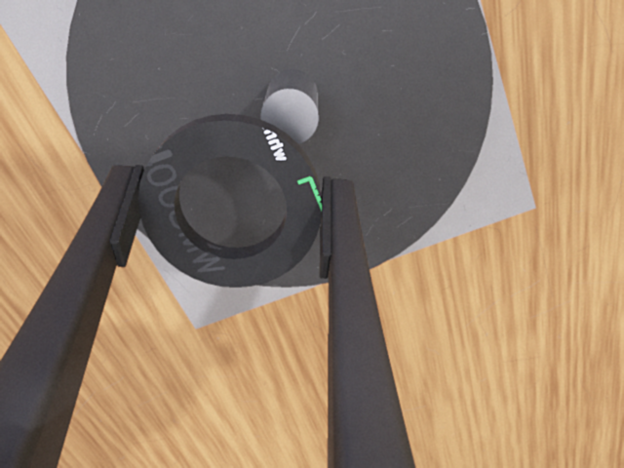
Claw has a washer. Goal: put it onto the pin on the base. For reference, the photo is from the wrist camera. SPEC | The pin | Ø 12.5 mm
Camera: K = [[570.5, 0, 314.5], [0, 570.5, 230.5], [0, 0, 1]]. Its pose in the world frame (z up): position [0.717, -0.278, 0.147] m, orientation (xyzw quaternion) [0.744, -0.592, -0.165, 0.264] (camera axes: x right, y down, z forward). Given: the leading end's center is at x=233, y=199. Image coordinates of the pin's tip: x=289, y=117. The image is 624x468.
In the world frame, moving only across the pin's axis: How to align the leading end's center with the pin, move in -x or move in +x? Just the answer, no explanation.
+x
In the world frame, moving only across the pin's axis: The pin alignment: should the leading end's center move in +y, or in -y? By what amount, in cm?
-y, 0.81 cm
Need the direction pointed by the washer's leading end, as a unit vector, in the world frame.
[-0.15, -0.09, -0.98]
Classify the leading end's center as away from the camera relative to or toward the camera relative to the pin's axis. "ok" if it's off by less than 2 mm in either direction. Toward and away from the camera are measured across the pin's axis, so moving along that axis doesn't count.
Away
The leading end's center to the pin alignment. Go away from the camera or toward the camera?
Toward
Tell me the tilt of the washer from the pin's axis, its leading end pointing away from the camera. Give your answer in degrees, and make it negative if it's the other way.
1
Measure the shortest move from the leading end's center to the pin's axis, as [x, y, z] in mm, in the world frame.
[18.5, -8.1, -1.7]
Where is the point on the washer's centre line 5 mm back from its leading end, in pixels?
x=230, y=209
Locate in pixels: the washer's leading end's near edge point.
x=251, y=116
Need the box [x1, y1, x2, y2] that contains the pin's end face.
[260, 88, 318, 145]
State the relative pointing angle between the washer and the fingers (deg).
22°
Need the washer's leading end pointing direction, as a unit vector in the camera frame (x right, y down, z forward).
[-0.02, -0.44, 0.90]
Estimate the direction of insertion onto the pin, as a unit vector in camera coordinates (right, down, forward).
[0.00, -0.46, 0.89]
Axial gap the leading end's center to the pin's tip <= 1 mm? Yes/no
No
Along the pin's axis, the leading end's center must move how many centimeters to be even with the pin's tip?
0.74 cm
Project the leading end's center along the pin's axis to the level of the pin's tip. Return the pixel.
x=237, y=186
